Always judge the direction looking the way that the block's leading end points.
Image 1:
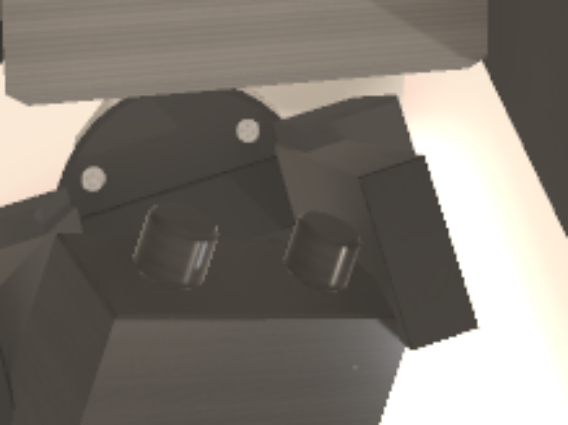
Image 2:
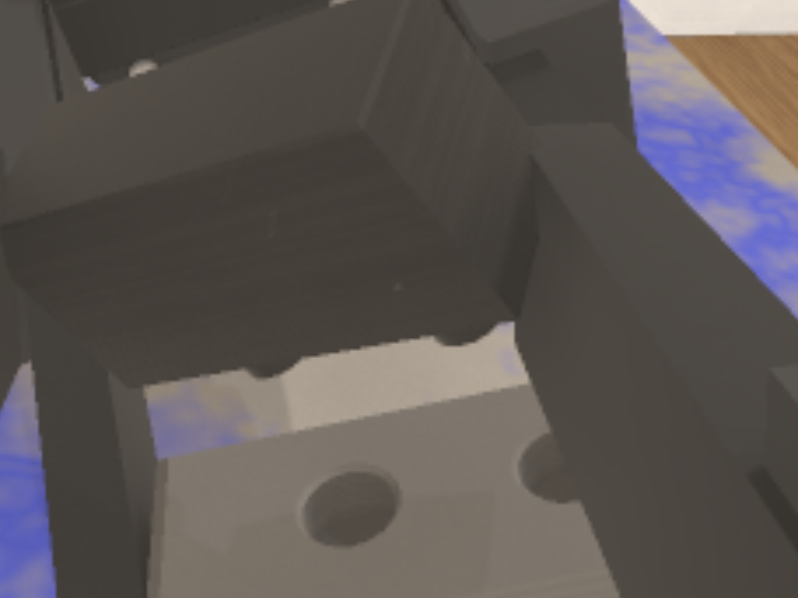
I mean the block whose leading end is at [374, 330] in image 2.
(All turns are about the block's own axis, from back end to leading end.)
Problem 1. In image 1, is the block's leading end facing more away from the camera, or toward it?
toward
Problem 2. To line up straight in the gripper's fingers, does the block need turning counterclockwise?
yes
